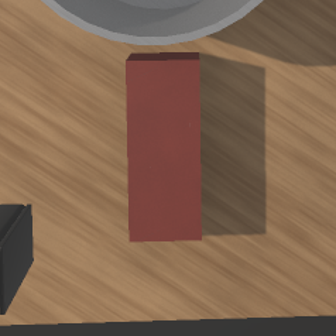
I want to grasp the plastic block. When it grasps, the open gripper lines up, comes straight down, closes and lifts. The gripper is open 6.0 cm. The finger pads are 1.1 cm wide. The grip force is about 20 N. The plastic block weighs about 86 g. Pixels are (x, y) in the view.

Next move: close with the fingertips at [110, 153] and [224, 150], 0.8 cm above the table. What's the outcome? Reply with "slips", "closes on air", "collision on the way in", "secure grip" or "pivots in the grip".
secure grip
